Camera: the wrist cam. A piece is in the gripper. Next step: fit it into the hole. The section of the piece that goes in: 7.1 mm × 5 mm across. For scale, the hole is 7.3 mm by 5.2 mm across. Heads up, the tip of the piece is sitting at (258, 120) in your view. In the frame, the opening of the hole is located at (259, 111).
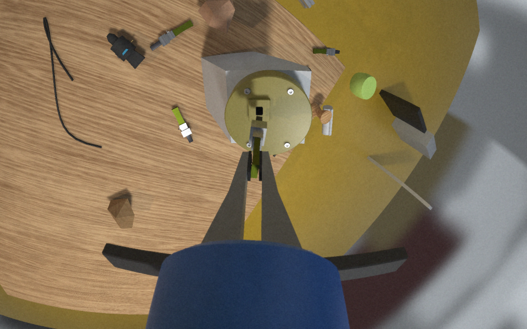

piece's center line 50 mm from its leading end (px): (255, 157)

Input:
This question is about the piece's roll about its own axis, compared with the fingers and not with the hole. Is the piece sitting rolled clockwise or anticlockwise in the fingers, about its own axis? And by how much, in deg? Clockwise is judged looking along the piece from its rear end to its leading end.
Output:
Can't tell exactly from this view: somewhere between 34° clockwise and 3° clockwise. A closer look or another angle would help.
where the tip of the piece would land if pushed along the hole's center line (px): (259, 113)

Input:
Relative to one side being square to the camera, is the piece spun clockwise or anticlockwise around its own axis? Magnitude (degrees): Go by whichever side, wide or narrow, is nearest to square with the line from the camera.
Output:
Can't tell exactly from this view: somewhere between 29° clockwise and 2° anticlockwise. A closer look or another angle would help.
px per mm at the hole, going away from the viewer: 1.1
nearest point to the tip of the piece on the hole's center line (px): (258, 117)
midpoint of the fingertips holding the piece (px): (255, 155)

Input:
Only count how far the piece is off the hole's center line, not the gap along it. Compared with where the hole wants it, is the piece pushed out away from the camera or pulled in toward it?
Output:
Pushed out

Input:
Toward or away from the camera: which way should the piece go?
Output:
Toward the camera
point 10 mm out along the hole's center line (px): (258, 115)
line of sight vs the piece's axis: 26°

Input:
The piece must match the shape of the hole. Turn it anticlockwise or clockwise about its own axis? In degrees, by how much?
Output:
Can't tell exactly from this view: probably between 1° clockwise and 30° anticlockwise. I'd look again from closer, or from another side.
